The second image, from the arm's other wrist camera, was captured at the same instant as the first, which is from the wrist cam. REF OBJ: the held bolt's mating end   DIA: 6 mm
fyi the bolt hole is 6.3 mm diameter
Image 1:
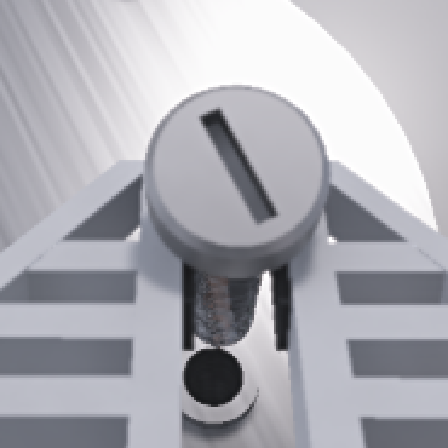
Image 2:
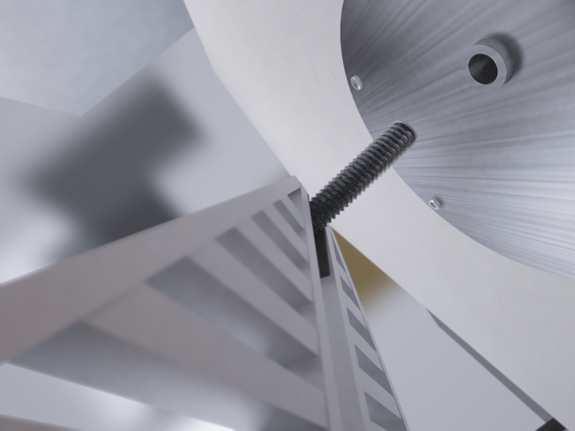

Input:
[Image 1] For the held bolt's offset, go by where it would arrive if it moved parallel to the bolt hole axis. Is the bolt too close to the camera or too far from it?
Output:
Too close

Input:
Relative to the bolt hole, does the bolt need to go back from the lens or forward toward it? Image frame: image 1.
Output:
Back from the lens, 1 mm.

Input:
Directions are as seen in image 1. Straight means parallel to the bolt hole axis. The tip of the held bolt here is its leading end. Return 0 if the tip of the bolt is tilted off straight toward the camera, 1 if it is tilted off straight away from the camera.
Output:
1

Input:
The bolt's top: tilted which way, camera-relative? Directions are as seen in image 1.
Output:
Toward the camera.

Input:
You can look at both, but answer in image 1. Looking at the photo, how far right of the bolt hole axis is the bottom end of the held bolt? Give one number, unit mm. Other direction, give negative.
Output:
0
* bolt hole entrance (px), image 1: (213, 376)
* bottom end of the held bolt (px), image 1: (220, 315)
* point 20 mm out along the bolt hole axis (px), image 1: (220, 300)
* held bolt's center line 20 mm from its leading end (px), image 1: (228, 247)
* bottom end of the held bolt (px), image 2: (405, 132)
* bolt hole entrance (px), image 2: (482, 69)
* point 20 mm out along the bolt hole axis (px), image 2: (398, 133)
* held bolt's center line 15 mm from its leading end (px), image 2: (348, 184)
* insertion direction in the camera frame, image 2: [0.80, -0.61, -0.02]
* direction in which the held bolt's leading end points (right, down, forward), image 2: [0.74, -0.67, 0.08]
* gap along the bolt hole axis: 19 mm
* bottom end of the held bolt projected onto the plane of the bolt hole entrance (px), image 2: (487, 69)
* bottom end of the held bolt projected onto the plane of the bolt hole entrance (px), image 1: (213, 386)
